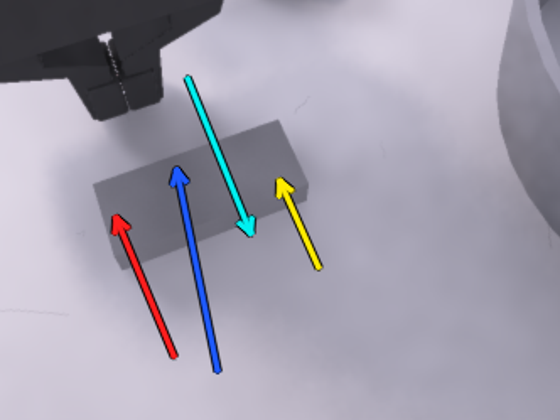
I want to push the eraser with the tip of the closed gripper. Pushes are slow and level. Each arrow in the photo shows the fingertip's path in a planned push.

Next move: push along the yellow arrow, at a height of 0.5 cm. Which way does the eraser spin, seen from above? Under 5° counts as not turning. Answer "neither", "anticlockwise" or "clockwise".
anticlockwise
